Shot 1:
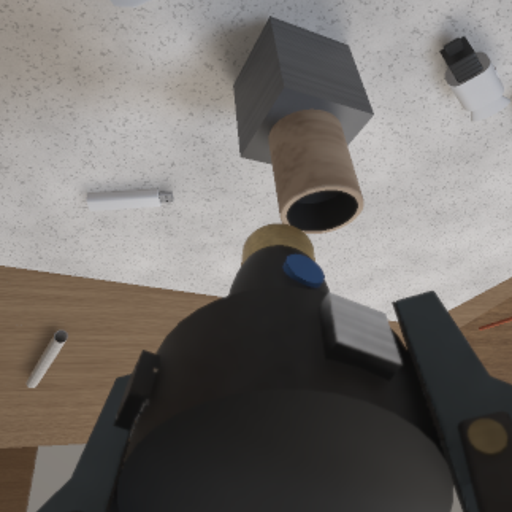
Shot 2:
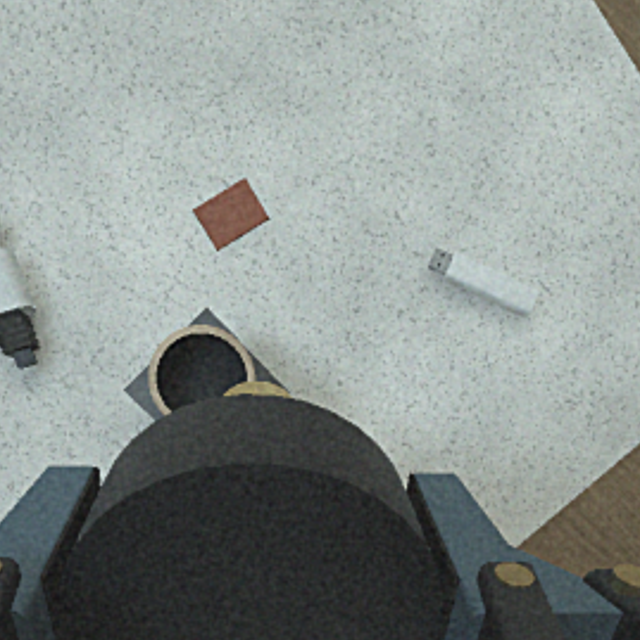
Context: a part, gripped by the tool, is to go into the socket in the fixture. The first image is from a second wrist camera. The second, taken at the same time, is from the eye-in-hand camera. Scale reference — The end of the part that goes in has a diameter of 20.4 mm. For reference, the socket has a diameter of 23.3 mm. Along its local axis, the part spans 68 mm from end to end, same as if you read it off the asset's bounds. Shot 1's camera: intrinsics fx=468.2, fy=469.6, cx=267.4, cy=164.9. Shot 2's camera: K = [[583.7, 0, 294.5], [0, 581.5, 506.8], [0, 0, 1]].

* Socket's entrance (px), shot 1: [322, 212]
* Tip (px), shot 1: [278, 252]
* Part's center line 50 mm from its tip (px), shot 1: [282, 406]
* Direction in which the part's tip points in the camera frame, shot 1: [0.01, -0.41, 0.91]
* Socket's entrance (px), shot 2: [202, 378]
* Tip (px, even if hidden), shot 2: [257, 421]
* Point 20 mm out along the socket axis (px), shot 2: [197, 368]
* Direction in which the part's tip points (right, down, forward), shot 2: [-0.05, -0.54, 0.84]
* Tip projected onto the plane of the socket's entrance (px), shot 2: [254, 424]
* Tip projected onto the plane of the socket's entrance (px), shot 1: [271, 205]

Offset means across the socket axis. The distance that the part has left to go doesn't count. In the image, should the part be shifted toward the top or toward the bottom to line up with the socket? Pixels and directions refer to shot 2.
Toward the top

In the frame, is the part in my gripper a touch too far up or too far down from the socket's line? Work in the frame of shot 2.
down

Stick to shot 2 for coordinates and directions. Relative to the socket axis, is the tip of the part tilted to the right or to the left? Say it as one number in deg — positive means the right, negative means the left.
+3

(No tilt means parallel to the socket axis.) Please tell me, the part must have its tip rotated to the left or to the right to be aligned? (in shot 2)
To the left.

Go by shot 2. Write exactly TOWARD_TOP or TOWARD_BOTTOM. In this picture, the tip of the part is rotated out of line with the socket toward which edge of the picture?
TOWARD_TOP

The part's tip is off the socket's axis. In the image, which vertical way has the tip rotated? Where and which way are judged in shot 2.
Up

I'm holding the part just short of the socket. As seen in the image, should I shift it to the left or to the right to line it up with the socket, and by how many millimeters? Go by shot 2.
To the left, 13 mm

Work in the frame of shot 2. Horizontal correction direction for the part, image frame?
left

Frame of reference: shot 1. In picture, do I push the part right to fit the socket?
Yes

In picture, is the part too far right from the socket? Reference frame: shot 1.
No
